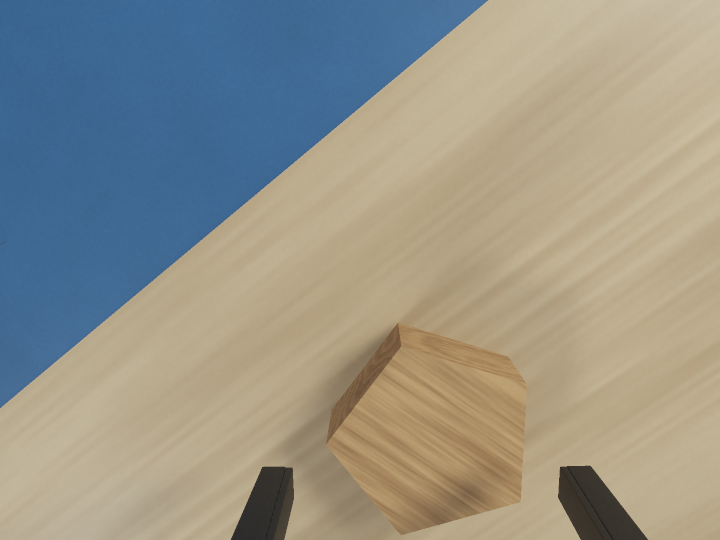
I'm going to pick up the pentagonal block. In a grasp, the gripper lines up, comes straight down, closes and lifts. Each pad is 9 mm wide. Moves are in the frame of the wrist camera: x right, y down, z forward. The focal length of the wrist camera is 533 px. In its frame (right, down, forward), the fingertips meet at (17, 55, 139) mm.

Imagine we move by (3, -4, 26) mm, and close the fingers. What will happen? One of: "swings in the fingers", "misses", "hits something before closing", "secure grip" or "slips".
secure grip

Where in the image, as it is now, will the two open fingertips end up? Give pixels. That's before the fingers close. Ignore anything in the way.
(312, 436) and (535, 435)

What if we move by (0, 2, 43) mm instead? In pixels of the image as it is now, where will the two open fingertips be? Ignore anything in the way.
(309, 438) and (511, 438)

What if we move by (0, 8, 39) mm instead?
(308, 459) and (514, 458)

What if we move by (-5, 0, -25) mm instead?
(258, 526) and (579, 526)

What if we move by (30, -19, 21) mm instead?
(402, 393) and (633, 391)

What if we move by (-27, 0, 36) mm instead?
(226, 439) and (436, 438)

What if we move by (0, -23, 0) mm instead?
(293, 396) and (558, 394)

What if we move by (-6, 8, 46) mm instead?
(292, 452) and (491, 452)
